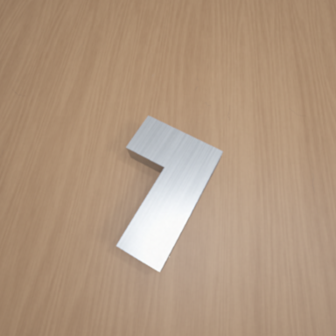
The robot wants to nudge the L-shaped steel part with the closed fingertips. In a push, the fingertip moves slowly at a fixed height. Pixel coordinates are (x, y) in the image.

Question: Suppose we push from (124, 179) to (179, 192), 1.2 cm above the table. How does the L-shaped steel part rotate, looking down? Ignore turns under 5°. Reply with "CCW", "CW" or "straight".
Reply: CCW
